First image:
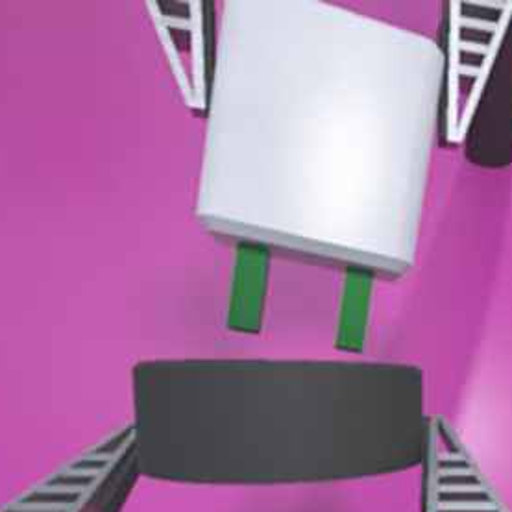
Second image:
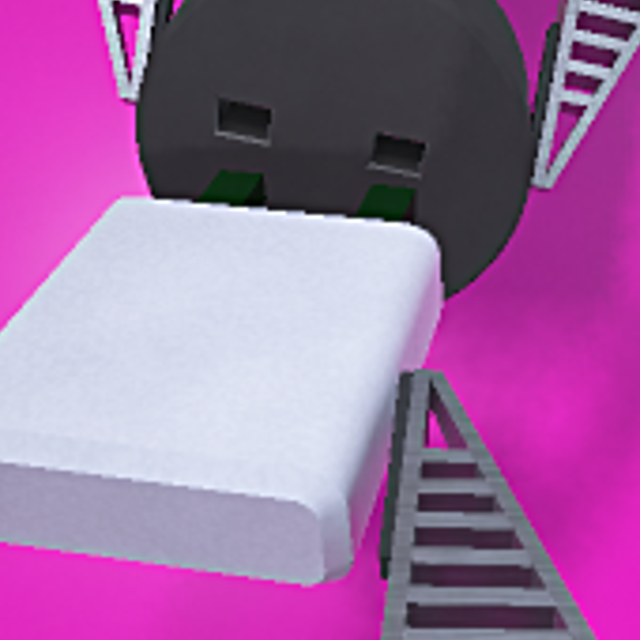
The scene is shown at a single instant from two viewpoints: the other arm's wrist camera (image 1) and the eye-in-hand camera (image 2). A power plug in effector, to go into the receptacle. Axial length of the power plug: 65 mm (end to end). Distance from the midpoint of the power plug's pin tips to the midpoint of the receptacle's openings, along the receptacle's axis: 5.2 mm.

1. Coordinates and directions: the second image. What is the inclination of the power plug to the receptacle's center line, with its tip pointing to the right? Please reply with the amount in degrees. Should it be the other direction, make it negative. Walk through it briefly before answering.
Tip at (319,189)
50 mm back along its center line: (185,416)
If it were straight, that would be at (260,416)
The difference has a component of 73.1 px to the left
At about 9.73 px/mm, that's 73.1 / 9.73 = 7.5 mm
Its tail end leans asin(7.5 / 50) = 9° that way, so its tip points to the right
Final answer: 9
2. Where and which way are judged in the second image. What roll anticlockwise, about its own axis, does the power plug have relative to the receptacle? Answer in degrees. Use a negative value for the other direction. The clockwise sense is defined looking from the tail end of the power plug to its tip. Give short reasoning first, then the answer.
Across its tip, its midline runs from (223,180) to (417,199)
Matched to the receptacle, that would run from (222,161) to (415,218)
So it's rolled about 12° anticlockwise
Final answer: 12
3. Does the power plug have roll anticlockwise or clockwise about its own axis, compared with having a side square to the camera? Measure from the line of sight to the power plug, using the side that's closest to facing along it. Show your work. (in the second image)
Across its tip, its midline runs from (223,180) to (417,199)
Square to the camera, that would run from (230,134) to (404,243)
So it's rolled about 31° anticlockwise
Final answer: Anticlockwise
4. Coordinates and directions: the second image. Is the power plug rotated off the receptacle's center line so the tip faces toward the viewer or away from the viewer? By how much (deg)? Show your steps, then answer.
Tip at (319,189)
50 mm back along its center line: (185,416)
If it were straight, that would be at (260,416)
The difference has a component of 23.5 px away from the viewer
At about 7.04 px/mm, that's 23.5 / 7.04 = 3.3 mm
Its tail end leans asin(3.3 / 50) = 4° that way, so its tip points toward the viewer
Final answer: 4° toward
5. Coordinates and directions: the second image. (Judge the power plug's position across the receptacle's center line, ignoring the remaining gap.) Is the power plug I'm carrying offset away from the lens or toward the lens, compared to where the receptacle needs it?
It's offset away from the lens.
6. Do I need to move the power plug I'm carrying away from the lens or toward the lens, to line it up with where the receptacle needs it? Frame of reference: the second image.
I need to move it toward the lens.
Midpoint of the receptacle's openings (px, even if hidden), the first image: (295,365)
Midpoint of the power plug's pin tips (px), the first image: (296,341)
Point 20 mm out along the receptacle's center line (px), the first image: (292,265)
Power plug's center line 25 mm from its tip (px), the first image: (313,224)
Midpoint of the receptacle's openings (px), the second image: (321,138)
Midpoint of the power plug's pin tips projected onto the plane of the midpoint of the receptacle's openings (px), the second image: (323,172)
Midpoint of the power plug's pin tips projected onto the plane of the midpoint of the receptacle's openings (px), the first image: (297,366)
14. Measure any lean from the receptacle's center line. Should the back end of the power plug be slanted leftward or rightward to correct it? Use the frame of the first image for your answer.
It should be slanted leftward.
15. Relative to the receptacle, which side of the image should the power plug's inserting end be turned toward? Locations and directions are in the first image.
Right
